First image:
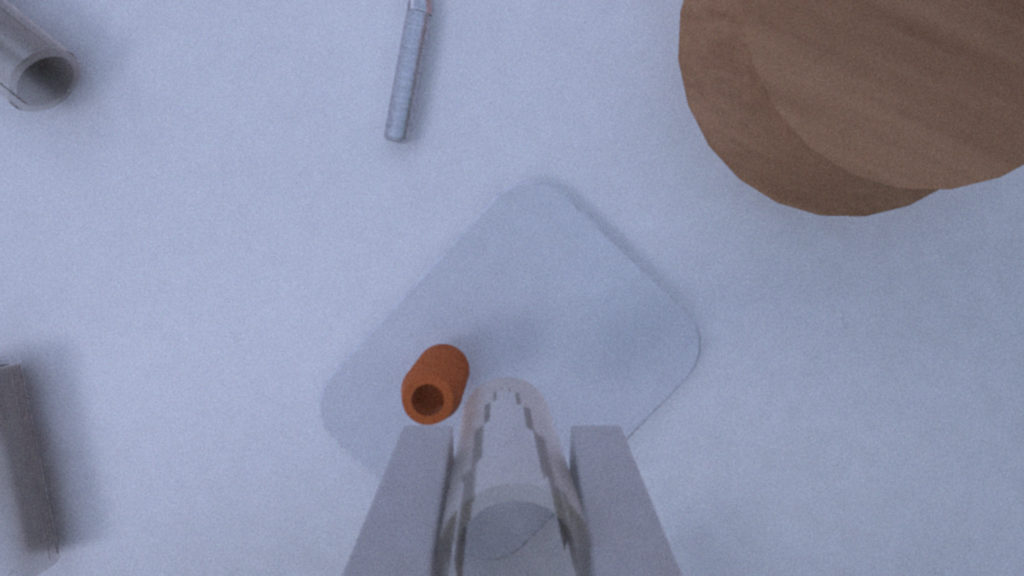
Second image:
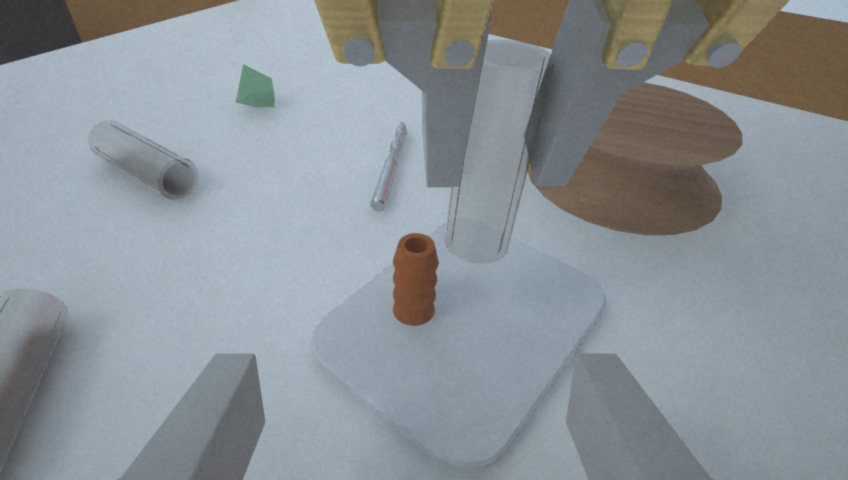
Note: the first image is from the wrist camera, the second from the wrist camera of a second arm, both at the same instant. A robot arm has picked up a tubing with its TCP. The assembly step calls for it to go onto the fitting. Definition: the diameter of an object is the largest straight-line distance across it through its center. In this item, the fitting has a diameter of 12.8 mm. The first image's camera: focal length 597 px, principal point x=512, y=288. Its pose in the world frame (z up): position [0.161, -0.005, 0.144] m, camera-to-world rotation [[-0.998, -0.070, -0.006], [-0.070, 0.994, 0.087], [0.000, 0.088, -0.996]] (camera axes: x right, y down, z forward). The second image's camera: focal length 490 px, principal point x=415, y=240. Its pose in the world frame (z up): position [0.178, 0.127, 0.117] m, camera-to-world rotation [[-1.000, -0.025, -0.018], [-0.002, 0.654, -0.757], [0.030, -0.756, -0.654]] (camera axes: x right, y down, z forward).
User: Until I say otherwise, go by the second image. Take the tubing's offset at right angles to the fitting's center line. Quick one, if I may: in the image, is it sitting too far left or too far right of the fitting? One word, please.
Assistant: right
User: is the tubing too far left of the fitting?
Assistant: no
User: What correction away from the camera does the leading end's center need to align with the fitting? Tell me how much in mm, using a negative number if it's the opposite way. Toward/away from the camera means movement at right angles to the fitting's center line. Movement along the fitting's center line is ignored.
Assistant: 0.3
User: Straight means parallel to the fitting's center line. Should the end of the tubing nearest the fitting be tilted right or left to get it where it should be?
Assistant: right
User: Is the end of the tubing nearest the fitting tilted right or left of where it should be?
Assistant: left
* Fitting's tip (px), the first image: x=427, y=400
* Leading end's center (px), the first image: x=506, y=420
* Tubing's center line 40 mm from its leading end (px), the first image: x=513, y=520
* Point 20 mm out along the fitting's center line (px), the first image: x=410, y=434
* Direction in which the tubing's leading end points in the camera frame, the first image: [-0.03, -0.09, 1.00]
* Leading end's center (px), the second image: x=476, y=242
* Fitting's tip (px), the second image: x=416, y=244
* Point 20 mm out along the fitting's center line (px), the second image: x=419, y=182
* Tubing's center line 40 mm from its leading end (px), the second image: x=503, y=97
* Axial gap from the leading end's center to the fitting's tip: 3.1 mm
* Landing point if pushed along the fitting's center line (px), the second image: x=475, y=251
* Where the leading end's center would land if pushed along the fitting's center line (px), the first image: x=506, y=415
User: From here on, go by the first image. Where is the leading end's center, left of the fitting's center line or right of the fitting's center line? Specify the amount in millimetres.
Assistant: Right, 15.6 mm
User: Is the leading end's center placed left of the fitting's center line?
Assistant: No
